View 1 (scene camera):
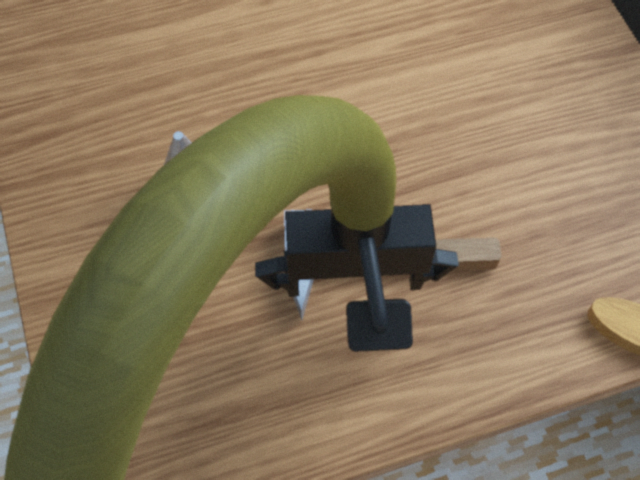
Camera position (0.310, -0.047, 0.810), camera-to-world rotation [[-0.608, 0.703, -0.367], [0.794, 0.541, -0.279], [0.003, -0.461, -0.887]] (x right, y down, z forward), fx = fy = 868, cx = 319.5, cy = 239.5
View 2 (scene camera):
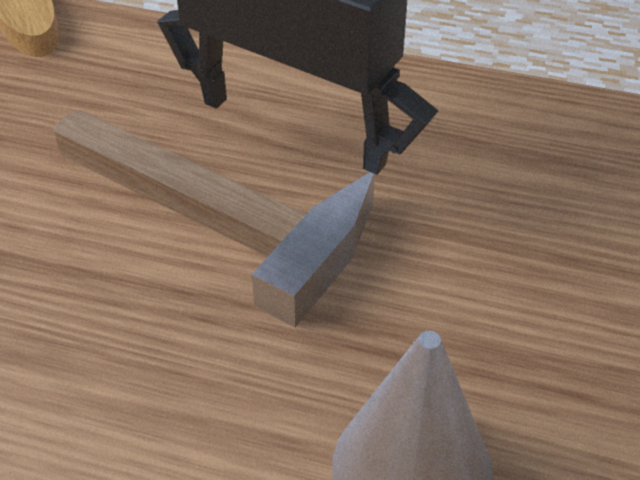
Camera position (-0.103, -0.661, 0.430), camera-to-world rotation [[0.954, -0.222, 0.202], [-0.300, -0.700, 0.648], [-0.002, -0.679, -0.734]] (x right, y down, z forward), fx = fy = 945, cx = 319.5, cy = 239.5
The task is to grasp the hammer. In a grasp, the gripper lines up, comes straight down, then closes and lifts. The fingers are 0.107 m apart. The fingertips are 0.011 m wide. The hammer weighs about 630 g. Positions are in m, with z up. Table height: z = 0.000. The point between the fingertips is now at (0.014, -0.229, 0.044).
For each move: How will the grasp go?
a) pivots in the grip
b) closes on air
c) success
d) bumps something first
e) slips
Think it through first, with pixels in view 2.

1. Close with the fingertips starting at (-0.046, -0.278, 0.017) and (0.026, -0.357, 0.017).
Open fingertips: (219, 238) and (378, 308)
Their height above the table: 0.017 m
Way in: clear.
The fingers overlap it by 0.011 m from their tips.
Width at the pads: 0.028 m
Once gripped, the pads press on it head-on.
Weight: about 630 g
Center of mass: (301, 244), 0.025 m horizontally from the middle of where it's gripped
The pads can hold that.
Answer: c
